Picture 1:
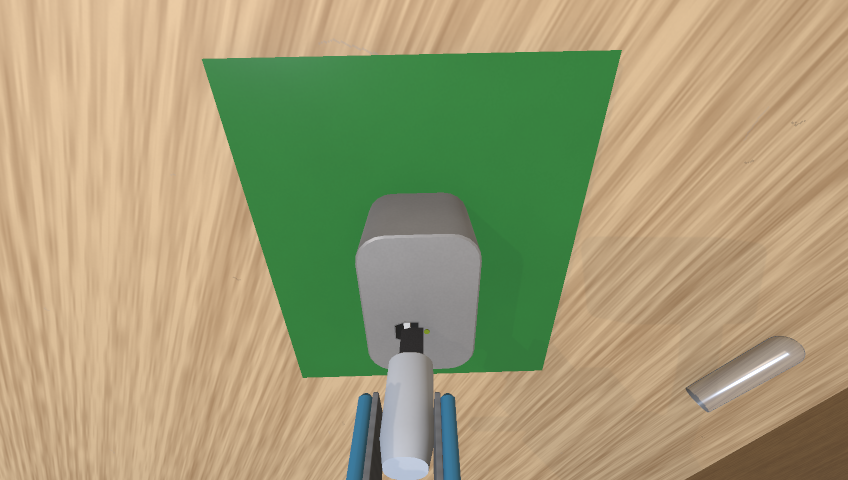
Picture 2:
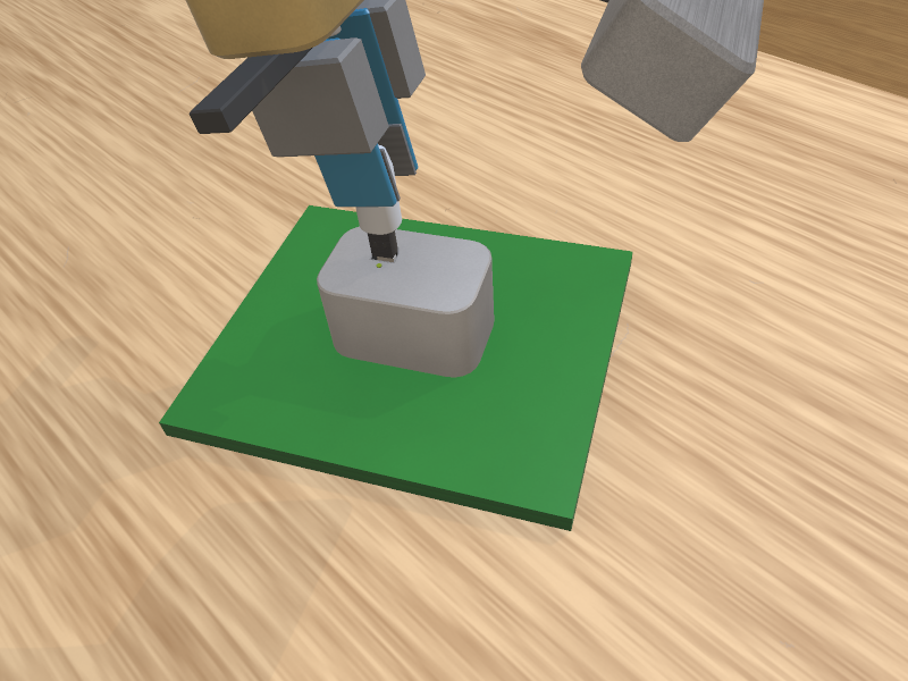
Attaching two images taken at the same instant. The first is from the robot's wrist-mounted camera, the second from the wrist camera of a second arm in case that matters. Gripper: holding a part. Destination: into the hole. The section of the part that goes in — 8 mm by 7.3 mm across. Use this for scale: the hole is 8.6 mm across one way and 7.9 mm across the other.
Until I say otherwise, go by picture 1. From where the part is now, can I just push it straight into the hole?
Not yet. Swing the part's tail end 2° towards the camera, pivoting on its tip. Move the part 2 mm left and 1 mm away from the camera. Then guide it straight in.
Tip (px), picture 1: (412, 335)
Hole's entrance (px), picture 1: (407, 331)
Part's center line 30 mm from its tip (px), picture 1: (407, 427)
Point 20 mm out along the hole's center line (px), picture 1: (405, 383)
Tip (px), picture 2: (386, 251)
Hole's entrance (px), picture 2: (386, 253)
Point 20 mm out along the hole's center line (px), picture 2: (378, 208)
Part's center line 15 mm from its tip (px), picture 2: (379, 216)
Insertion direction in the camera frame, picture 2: [0.07, 0.68, 0.73]
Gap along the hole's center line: 3 mm
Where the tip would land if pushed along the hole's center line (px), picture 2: (387, 257)
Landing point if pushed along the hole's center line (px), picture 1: (412, 328)
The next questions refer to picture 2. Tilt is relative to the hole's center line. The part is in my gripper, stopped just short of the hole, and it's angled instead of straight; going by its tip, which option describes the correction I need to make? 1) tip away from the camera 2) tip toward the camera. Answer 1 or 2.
1
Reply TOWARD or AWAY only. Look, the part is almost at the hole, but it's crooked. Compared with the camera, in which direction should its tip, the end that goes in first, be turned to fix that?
AWAY
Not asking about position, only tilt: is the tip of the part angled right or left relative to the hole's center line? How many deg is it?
Right, 1°
